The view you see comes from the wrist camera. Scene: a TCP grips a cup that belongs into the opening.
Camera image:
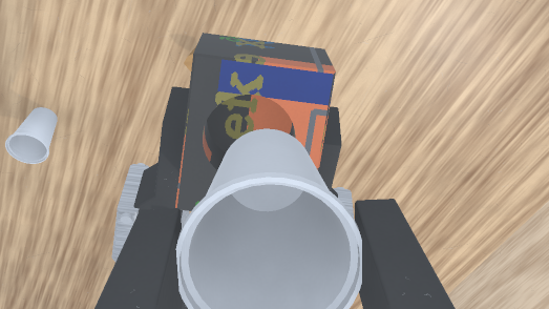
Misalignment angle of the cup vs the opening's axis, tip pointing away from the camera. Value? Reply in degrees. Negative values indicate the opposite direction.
0
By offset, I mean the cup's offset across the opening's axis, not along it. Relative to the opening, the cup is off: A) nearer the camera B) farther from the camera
A
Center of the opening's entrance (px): (249, 139)
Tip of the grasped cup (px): (266, 171)
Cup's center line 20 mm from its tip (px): (268, 211)
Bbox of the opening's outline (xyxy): [202, 94, 295, 181]
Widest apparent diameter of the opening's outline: 93 px
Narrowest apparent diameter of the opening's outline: 87 px
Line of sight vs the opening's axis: 23°
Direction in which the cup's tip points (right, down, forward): [-0.03, -0.20, 0.98]
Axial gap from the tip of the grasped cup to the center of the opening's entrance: 26.1 mm
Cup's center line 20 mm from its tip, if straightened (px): (268, 211)
